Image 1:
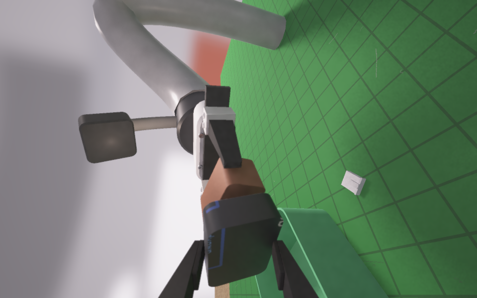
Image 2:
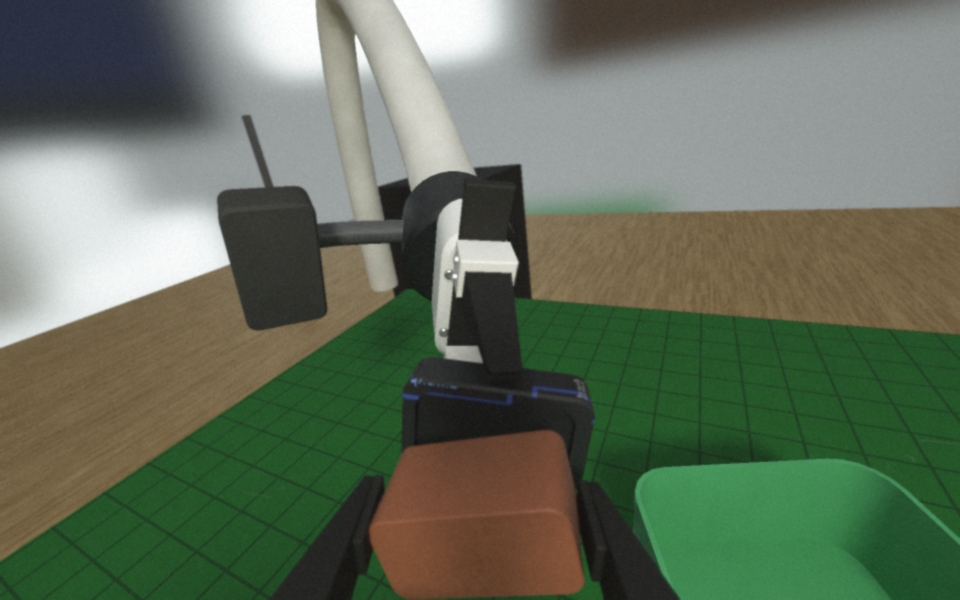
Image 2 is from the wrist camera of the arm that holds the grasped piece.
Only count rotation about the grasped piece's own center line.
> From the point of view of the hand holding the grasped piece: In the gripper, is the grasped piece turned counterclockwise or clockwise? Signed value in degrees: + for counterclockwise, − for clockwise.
15.8

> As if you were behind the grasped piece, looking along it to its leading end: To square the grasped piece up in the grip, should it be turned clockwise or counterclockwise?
clockwise

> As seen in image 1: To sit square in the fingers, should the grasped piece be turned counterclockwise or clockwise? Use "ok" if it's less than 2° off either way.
counterclockwise

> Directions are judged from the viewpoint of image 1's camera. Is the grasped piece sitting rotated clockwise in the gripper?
yes
